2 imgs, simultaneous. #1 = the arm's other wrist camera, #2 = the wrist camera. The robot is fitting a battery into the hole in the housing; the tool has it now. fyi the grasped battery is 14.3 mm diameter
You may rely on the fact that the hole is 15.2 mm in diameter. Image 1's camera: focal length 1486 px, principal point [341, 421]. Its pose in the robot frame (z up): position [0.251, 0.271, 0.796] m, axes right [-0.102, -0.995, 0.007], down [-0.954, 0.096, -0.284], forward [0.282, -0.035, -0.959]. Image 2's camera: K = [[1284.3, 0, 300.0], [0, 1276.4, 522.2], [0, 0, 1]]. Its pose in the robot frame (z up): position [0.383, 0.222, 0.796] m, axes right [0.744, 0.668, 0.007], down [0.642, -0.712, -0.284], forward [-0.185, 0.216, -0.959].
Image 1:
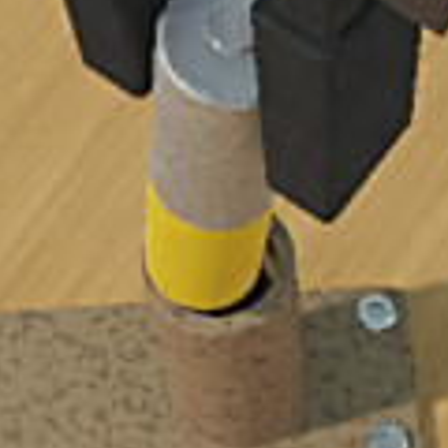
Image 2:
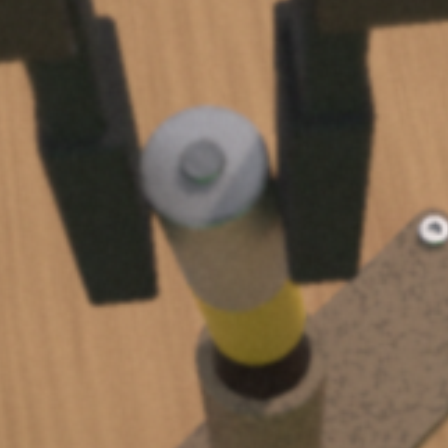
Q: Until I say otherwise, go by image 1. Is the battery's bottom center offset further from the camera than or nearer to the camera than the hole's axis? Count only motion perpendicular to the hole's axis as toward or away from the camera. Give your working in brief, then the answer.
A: Image 1: bottom at [202, 257], hole at [218, 261]
Image 2: bottom at [257, 317], hole at [261, 354]
Let g be the gap along the axis, d the offset away from image 1's camera, and s the offset to the right in image 1
s ≈ -1.9 mm
In image 1 it looks 0.9 mm out along the axis: 0.39 g + 0.92 d + 0.01 s = 0.9
In image 2 it looks 5.3 mm out along the axis: 0.41 g - 0.58 d - 0.71 s = 5.3
Solving: g = 6.9 mm, d = -1.9 mm
So: Nearer
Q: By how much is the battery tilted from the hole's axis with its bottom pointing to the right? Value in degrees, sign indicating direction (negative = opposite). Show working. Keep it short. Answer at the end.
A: Bottom at [202, 257]
50 mm back along its center line: [234, 36]
If it were straight, that would be at [157, 44]
The difference has a component of 76.9 px to the right
At about 10.85 px/mm, that's 76.9 / 10.85 = 7.1 mm
Its tail end leans asin(7.1 / 50) = 8° that way, so its bottom points to the left
So: -8
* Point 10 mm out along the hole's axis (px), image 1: [212, 230]
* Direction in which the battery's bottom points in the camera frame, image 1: [-0.15, 0.30, 0.94]
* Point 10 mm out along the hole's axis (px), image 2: [259, 325]
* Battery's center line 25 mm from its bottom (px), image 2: [234, 252]
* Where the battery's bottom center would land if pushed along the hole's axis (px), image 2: [258, 338]
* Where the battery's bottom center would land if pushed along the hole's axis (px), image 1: [207, 278]
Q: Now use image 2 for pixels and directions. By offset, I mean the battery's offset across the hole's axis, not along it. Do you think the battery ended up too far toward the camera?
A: No
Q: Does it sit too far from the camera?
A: Yes.
